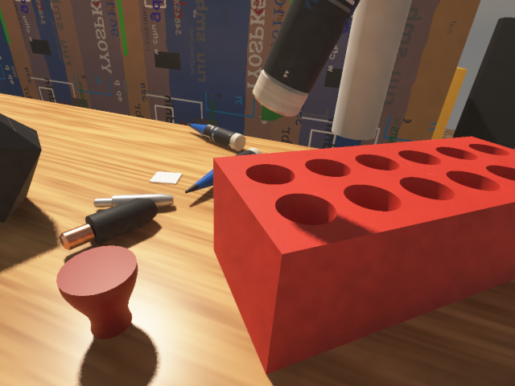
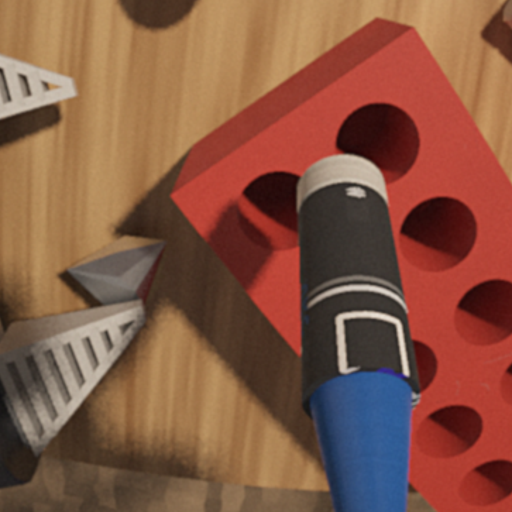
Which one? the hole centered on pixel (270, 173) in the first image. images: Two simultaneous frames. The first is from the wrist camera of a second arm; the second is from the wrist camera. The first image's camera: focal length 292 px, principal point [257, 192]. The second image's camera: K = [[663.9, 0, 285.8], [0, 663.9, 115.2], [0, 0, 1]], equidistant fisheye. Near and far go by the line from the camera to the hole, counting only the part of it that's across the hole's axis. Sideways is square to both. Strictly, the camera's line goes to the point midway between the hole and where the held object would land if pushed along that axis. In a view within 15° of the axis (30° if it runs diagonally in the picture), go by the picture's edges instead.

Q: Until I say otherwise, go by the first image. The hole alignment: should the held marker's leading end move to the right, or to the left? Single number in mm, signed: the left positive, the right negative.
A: -0.8
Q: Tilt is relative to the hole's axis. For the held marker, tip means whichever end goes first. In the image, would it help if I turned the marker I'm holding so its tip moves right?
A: Yes
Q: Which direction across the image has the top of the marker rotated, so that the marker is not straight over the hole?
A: Right
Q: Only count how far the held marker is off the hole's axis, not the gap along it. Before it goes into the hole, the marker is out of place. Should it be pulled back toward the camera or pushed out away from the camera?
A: Pushed out
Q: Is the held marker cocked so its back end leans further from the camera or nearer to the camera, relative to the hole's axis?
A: nearer
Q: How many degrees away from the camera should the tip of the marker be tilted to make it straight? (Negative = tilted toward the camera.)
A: -5°
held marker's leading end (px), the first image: [274, 104]
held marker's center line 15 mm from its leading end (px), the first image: [297, 58]
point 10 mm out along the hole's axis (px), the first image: [272, 150]
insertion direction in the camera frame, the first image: [-0.07, 0.88, 0.47]
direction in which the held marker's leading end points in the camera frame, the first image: [-0.41, 0.75, 0.52]
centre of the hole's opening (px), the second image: [378, 144]
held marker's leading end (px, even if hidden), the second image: [340, 187]
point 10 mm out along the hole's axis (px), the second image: [385, 155]
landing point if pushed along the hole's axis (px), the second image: [326, 149]
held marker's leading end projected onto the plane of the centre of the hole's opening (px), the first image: [267, 186]
